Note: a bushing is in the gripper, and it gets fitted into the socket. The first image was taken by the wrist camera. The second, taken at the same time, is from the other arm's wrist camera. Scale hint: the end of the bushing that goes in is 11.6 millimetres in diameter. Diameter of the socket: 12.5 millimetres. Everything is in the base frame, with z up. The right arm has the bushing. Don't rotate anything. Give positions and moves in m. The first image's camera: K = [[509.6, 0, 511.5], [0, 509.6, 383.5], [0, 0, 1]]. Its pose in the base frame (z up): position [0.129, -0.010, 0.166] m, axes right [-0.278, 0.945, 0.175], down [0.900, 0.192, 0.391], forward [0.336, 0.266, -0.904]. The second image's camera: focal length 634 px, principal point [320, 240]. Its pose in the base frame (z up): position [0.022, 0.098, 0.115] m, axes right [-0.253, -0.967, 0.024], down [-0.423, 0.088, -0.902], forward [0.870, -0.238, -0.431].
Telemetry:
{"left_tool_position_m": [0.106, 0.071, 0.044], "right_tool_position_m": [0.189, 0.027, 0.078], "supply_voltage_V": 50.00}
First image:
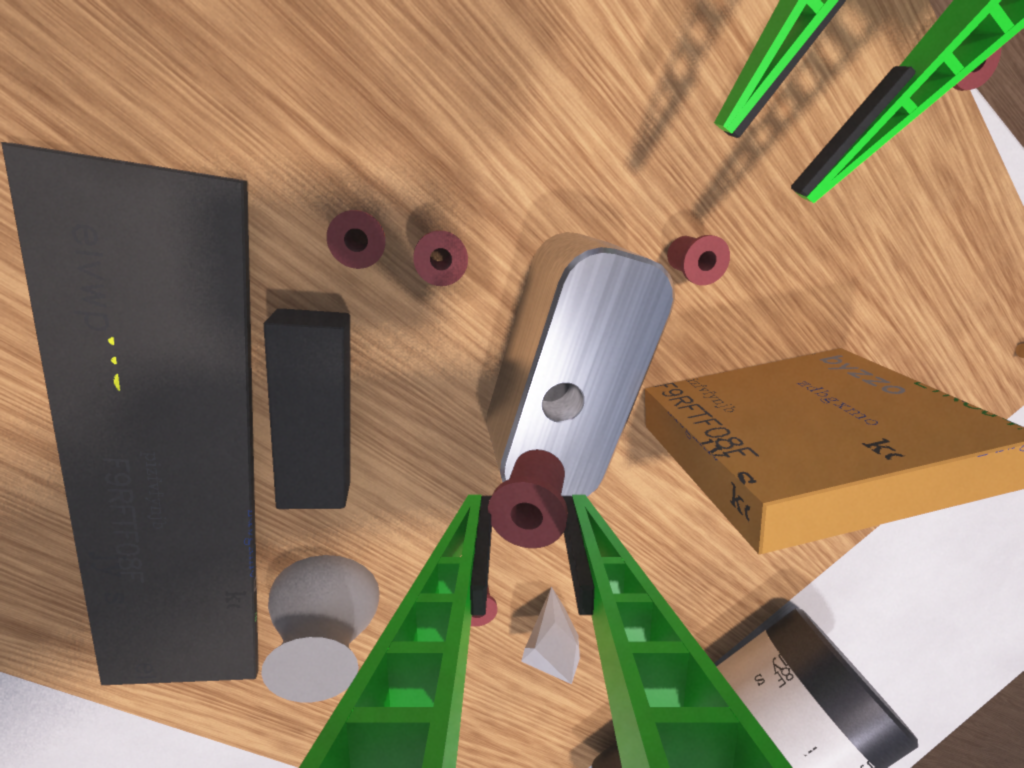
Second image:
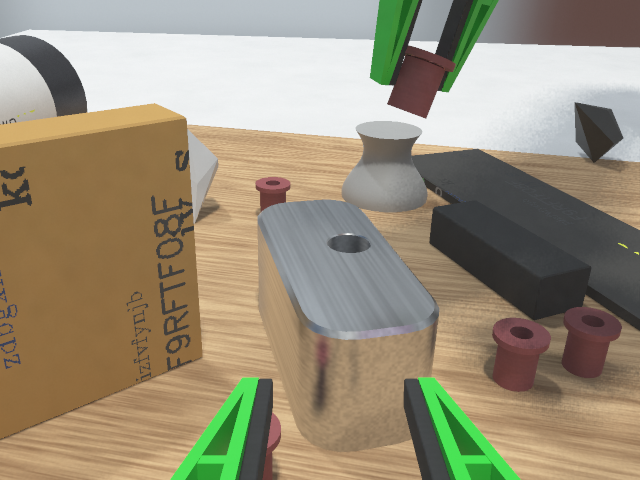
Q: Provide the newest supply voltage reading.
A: 50.00 V
